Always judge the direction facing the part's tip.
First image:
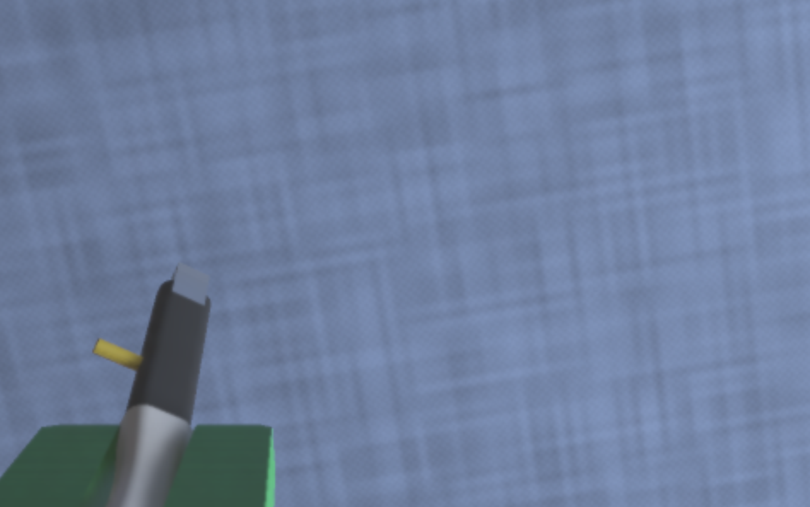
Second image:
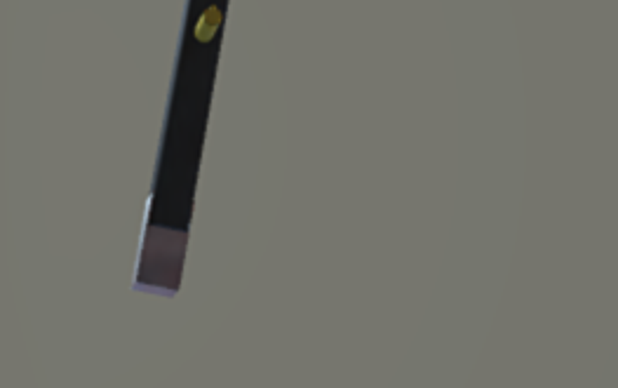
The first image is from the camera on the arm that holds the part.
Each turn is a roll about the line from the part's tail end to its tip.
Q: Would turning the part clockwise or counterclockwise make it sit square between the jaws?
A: Clockwise
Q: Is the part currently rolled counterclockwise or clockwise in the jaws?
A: Counterclockwise
